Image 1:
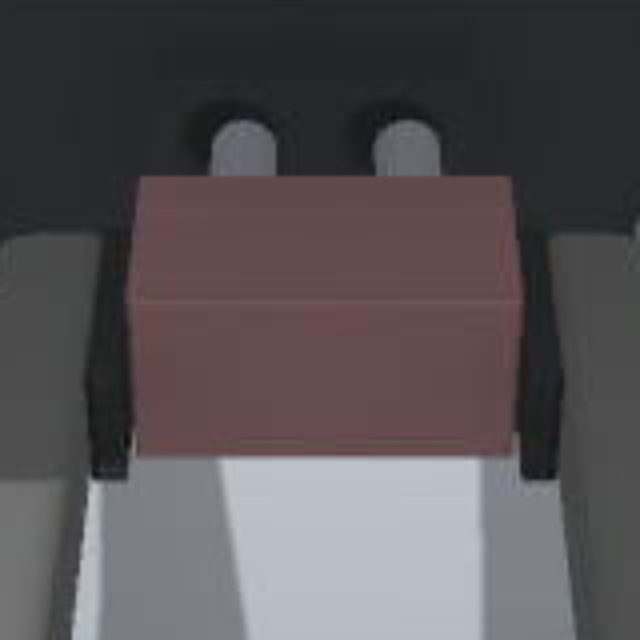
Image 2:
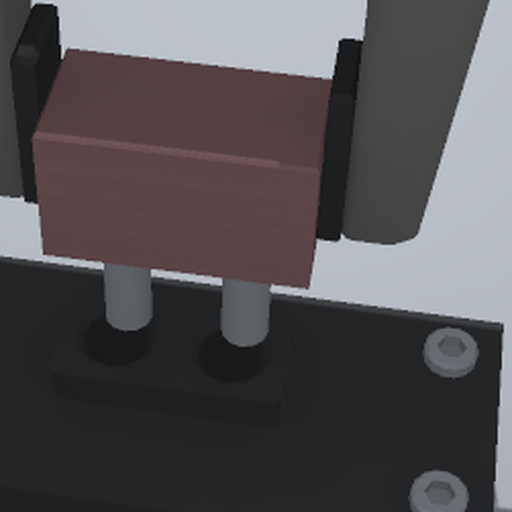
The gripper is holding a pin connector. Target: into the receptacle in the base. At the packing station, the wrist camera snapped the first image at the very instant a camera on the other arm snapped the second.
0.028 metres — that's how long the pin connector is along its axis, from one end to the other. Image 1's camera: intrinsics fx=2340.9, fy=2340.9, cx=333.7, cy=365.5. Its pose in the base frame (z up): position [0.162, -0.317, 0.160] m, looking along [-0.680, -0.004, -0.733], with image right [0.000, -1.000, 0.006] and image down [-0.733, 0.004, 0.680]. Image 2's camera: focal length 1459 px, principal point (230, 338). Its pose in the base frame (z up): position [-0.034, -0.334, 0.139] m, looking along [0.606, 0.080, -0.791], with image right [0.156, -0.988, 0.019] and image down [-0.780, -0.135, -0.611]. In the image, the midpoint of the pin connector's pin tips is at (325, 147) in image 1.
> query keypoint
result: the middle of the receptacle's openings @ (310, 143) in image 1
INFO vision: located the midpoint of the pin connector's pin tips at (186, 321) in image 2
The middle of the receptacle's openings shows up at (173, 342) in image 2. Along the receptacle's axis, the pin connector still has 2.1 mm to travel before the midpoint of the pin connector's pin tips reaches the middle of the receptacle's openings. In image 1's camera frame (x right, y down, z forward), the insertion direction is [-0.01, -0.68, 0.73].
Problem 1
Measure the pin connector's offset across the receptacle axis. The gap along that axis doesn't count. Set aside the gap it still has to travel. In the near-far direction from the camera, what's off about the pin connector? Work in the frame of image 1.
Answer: It's too near the camera.
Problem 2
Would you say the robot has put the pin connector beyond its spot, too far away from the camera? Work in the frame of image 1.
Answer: No
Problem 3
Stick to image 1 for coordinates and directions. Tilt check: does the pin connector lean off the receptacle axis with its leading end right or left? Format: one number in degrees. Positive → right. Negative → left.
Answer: 0
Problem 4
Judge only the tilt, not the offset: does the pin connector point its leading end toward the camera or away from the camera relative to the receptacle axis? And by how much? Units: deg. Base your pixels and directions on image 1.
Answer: 5° away
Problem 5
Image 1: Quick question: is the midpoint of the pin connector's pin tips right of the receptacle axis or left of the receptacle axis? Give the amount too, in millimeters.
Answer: 1.1 mm right
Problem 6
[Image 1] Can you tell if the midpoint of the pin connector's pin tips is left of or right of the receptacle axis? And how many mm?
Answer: 1.1 mm right
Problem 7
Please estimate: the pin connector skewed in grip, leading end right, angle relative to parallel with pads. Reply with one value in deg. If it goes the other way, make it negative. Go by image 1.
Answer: 0
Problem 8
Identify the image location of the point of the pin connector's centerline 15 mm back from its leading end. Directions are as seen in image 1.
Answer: (325, 266)
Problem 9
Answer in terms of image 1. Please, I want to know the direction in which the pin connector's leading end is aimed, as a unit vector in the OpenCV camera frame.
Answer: [0.00, -0.62, 0.79]
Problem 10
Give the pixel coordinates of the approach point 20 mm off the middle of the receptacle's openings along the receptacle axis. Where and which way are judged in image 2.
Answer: (171, 210)
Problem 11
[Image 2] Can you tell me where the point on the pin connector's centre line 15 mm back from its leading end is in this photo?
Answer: (187, 213)
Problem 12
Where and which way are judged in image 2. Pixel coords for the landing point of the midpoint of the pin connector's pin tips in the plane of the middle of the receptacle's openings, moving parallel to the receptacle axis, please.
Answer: (186, 334)
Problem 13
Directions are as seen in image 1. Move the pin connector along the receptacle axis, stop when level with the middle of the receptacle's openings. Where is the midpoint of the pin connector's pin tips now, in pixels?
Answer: (325, 130)
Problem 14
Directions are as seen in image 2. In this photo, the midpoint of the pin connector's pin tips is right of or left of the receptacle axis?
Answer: right
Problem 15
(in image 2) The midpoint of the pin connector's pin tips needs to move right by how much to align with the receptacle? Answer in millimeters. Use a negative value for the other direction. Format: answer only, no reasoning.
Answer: -1.3
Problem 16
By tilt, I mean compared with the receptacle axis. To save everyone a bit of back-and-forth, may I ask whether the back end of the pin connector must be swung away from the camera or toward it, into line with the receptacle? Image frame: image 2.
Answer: Toward
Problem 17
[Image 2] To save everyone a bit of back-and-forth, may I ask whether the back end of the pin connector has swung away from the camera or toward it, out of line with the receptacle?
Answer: Away
